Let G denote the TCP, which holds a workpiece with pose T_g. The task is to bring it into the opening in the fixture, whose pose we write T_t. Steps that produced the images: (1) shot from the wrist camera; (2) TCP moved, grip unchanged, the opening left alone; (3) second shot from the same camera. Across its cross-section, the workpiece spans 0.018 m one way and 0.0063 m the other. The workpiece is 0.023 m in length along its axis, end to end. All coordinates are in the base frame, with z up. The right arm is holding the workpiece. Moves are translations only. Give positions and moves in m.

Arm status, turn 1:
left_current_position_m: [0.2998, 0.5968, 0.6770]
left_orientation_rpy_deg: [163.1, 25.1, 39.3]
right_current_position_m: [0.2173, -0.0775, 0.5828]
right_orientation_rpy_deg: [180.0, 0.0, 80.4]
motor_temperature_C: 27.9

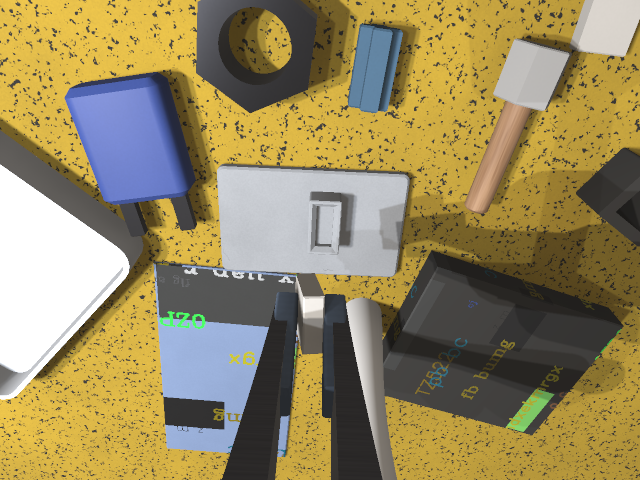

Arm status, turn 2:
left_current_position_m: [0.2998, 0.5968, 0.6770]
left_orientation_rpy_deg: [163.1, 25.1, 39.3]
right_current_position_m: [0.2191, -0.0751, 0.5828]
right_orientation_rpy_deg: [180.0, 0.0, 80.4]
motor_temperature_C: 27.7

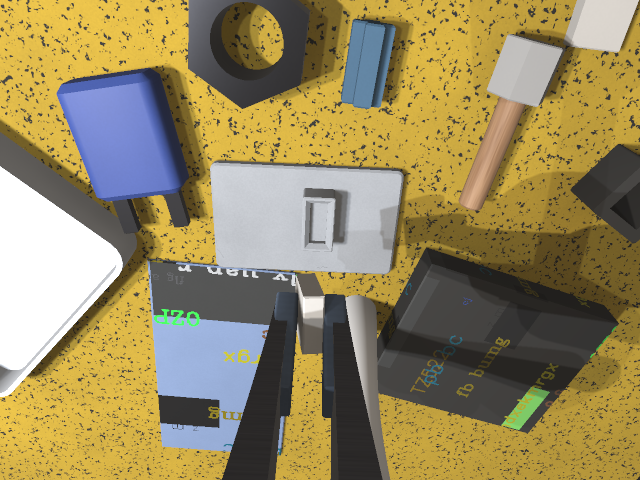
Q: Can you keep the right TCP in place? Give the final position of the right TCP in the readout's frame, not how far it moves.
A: [0.2191, -0.0751, 0.5828]
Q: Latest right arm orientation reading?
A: [180.0, 0.0, 80.4]
